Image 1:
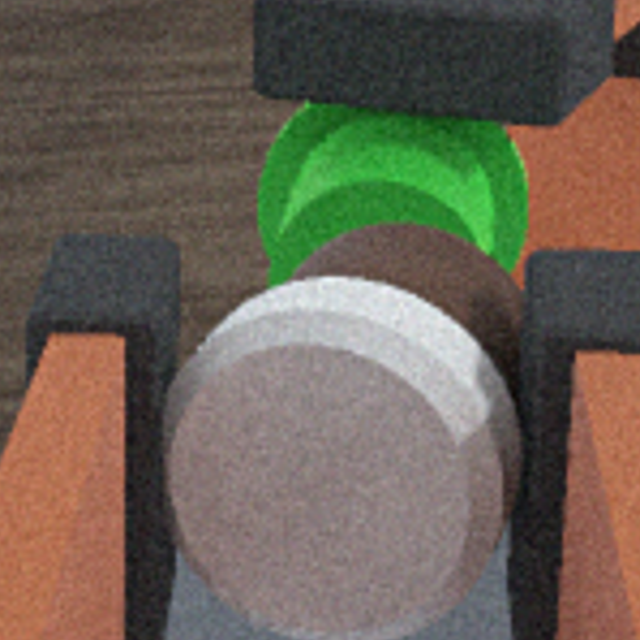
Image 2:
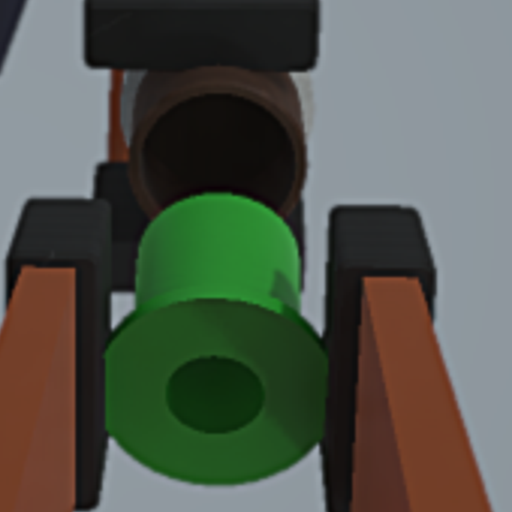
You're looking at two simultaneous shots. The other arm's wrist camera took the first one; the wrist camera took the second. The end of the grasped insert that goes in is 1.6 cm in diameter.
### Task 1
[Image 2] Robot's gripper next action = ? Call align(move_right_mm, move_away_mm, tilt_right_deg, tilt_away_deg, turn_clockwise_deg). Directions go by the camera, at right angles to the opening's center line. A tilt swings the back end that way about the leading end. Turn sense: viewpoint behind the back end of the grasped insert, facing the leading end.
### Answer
align(0.1, -5.1, 1, -10, 0)
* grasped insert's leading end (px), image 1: (377, 285)
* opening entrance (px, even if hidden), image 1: (407, 353)
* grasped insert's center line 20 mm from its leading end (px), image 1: (392, 208)
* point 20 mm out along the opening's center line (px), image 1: (465, 264)
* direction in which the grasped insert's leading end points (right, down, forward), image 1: [-0.18, 0.32, -0.93]
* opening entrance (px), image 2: (217, 166)
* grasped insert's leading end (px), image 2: (218, 261)
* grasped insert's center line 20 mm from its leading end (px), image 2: (215, 385)
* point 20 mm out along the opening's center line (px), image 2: (218, 244)
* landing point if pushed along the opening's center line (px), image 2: (217, 211)
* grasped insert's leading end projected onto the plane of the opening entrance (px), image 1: (334, 343)
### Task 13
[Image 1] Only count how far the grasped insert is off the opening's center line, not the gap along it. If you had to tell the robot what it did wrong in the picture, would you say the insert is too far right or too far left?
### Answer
I'd say it's too far left.
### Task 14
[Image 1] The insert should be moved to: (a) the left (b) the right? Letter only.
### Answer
b
